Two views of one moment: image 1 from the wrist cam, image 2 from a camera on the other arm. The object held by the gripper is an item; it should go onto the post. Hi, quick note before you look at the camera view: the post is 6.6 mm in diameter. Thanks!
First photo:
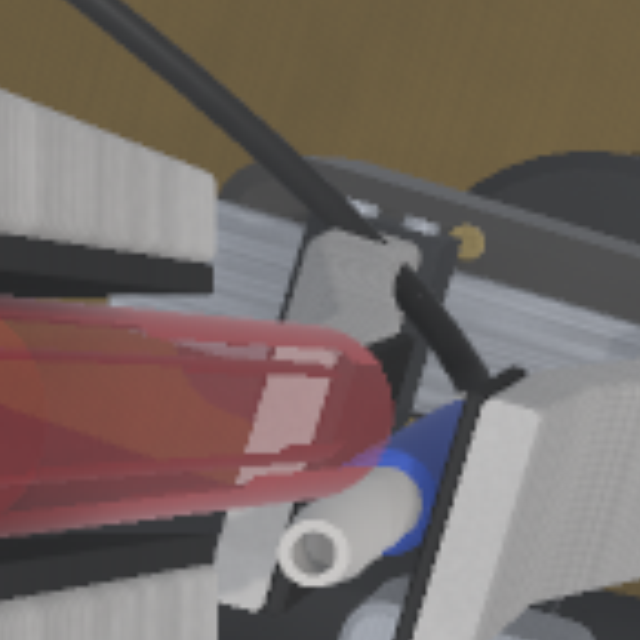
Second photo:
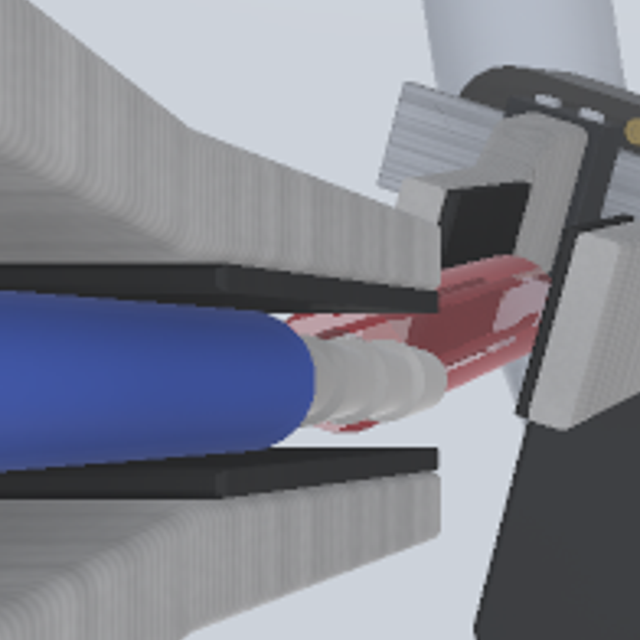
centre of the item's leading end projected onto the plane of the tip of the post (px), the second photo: (271, 366)
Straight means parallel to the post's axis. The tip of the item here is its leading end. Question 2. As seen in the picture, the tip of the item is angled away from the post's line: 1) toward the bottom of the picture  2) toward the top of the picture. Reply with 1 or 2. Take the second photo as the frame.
1
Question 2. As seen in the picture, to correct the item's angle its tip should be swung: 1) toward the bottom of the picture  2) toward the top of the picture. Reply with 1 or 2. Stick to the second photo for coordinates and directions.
2
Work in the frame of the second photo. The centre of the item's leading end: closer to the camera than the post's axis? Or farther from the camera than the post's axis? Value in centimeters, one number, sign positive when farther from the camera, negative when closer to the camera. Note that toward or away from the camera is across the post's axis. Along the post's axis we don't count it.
1.19
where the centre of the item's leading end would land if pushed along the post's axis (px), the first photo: (343, 396)
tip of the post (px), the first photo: (313, 553)
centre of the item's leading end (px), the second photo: (338, 367)
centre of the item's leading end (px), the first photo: (307, 412)
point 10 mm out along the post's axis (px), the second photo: (464, 380)
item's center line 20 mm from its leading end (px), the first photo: (183, 413)
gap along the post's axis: 1.17 cm
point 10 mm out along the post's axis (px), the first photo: (281, 577)
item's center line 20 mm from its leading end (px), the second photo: (419, 338)
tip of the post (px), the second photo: (416, 380)
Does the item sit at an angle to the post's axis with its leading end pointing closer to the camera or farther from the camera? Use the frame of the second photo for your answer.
closer
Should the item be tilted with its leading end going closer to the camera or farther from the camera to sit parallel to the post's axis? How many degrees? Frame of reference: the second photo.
3.2° farther
